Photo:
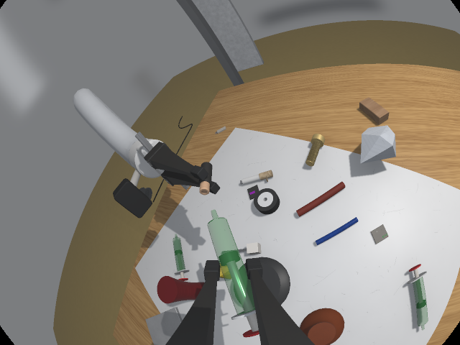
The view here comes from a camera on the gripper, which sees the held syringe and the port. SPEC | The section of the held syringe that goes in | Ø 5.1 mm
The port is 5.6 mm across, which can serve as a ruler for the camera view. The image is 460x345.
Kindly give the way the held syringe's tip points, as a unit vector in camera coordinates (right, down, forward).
[-0.31, -0.68, 0.67]
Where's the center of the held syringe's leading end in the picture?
(213, 211)
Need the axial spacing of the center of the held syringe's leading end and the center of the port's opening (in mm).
21.5 mm
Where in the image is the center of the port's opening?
(204, 192)
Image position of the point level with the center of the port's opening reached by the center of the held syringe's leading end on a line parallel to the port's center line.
(213, 191)
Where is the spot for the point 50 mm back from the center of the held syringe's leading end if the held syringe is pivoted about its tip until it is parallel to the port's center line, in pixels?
(212, 270)
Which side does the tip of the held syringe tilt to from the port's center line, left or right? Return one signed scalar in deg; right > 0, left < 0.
-17
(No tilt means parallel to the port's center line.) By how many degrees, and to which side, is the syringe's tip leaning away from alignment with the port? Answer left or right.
17 degrees, left
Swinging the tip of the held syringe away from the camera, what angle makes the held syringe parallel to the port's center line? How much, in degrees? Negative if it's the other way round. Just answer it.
3
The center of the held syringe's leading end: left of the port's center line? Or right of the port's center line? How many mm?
right, 8.6 mm
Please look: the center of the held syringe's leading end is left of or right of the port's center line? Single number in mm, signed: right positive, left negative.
8.6
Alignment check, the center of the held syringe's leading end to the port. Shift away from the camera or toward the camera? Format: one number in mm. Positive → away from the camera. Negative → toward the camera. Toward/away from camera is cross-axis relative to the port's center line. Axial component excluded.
1.5
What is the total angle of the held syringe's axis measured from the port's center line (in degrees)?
17°
